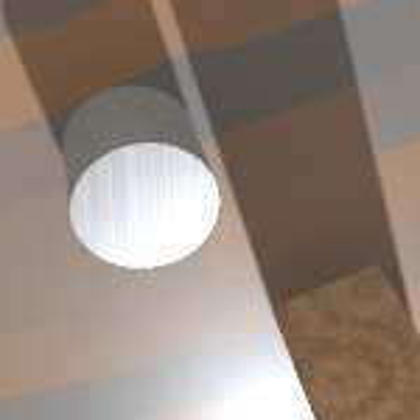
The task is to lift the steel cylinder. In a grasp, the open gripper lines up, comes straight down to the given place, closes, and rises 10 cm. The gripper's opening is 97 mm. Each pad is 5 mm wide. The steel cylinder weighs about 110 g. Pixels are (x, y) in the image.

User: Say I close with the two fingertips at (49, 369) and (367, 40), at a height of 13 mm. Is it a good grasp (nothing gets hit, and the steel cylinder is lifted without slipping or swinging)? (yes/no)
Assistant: no
